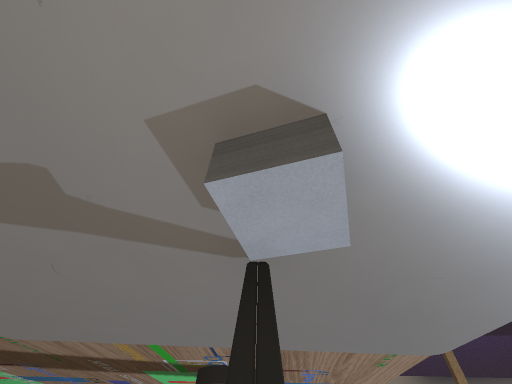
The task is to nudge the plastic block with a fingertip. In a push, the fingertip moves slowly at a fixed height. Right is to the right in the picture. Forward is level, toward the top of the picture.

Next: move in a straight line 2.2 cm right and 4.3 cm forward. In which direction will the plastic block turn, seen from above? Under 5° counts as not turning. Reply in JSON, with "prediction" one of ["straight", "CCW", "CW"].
{"prediction": "CCW"}
